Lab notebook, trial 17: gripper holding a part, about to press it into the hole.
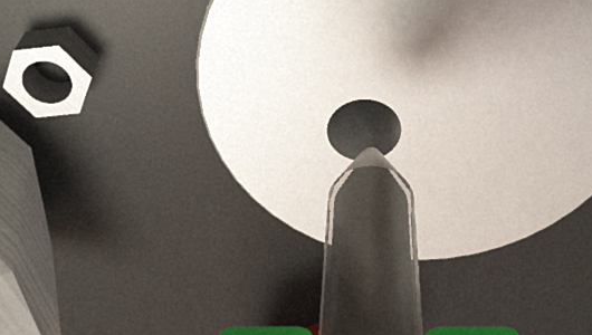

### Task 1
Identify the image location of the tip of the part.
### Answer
(370, 155)
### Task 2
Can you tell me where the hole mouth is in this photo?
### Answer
(364, 130)
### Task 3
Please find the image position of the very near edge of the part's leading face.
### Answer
(370, 147)
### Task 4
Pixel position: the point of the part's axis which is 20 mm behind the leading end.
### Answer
(370, 246)
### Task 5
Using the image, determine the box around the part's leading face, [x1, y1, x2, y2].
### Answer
[360, 147, 381, 163]
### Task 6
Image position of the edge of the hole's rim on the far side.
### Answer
(365, 161)
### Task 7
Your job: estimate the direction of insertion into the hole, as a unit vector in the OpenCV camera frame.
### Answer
[0.00, -0.50, 0.86]
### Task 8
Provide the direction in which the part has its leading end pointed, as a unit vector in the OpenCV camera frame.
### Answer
[0.04, -0.50, 0.86]
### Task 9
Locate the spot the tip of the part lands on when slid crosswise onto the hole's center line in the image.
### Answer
(367, 194)
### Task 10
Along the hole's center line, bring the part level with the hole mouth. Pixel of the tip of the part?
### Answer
(367, 94)
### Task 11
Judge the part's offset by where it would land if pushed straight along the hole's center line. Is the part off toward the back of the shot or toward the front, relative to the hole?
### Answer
Toward the front
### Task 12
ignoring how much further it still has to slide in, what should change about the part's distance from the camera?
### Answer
make it farther
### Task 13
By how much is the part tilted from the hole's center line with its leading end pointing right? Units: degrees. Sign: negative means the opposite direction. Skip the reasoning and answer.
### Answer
2
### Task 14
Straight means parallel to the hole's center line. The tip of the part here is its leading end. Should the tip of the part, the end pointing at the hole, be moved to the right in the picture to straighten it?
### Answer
No
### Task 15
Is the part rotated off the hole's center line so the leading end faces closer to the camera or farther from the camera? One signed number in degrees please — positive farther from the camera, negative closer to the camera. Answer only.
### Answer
0
